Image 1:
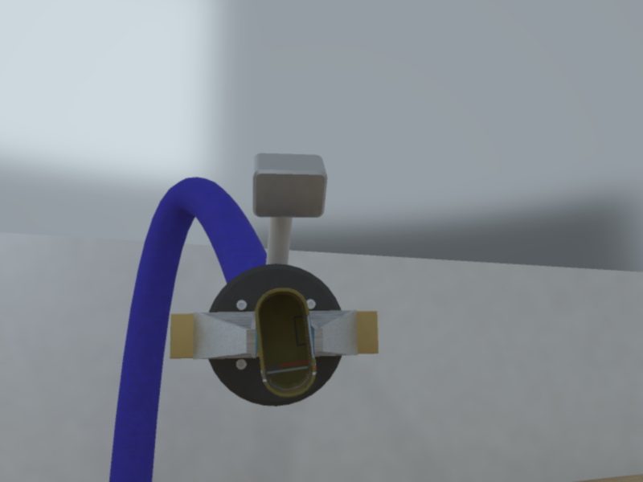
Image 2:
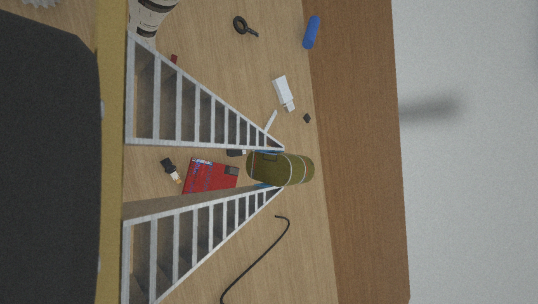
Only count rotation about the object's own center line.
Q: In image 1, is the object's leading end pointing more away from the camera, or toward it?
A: Toward
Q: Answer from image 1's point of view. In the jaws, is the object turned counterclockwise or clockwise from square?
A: Counterclockwise
